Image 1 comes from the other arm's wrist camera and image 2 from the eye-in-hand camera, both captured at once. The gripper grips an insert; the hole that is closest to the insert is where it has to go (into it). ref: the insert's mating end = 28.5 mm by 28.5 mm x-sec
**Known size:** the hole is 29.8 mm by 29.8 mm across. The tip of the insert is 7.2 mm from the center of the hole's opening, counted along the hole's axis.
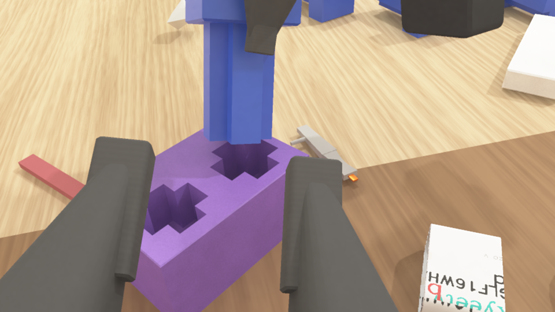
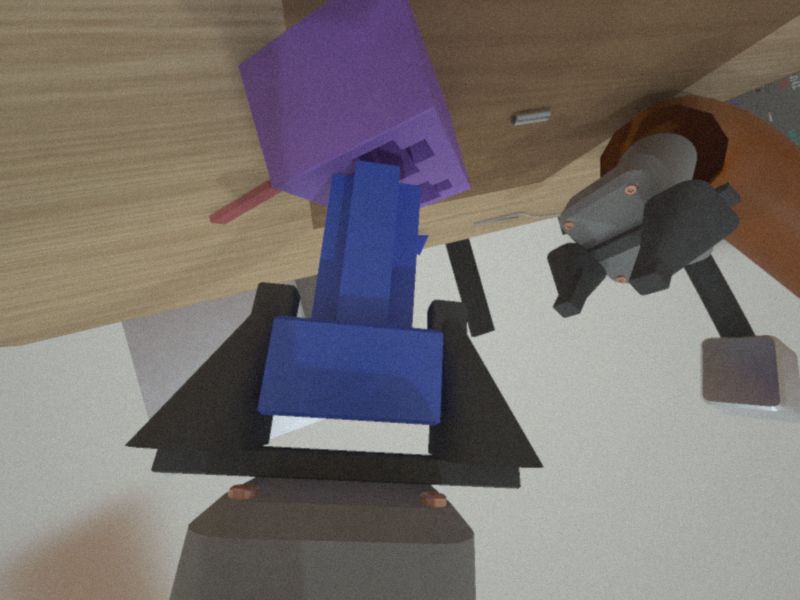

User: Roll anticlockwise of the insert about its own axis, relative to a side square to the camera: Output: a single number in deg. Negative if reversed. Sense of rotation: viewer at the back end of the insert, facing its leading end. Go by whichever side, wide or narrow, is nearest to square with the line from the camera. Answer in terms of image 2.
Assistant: +1
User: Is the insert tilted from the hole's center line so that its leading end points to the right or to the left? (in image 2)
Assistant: right
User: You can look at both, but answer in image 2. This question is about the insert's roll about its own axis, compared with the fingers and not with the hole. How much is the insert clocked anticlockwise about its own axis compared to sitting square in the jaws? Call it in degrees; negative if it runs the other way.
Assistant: 0
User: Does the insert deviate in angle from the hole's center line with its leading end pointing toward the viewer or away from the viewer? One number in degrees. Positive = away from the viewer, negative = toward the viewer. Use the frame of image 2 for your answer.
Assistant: +17
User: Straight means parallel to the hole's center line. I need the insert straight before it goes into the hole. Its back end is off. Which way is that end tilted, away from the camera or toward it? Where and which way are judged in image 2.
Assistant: Toward the camera.
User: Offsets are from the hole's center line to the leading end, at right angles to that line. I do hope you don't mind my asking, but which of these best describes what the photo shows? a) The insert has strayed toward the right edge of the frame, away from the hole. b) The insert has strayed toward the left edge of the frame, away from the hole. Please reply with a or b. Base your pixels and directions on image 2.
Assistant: b
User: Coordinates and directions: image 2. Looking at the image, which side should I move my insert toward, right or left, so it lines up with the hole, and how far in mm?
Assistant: Right, 6.6 mm
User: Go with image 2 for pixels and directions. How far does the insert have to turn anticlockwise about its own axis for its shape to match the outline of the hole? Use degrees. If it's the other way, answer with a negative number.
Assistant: +28
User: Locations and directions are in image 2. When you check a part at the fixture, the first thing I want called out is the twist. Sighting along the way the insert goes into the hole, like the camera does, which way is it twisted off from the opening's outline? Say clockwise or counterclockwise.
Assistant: clockwise
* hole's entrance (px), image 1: [244, 157]
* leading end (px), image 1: [237, 137]
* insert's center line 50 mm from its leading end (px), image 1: [239, 22]
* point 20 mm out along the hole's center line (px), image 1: [240, 120]
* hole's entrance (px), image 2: [389, 166]
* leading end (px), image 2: [376, 191]
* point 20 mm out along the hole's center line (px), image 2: [405, 222]
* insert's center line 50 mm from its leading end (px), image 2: [361, 337]
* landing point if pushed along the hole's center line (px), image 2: [370, 171]
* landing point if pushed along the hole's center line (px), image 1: [238, 149]
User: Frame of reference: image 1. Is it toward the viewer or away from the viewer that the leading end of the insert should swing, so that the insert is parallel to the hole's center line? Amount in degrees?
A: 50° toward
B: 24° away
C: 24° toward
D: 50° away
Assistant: B
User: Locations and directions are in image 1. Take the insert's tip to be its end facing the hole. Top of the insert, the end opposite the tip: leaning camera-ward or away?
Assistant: Away
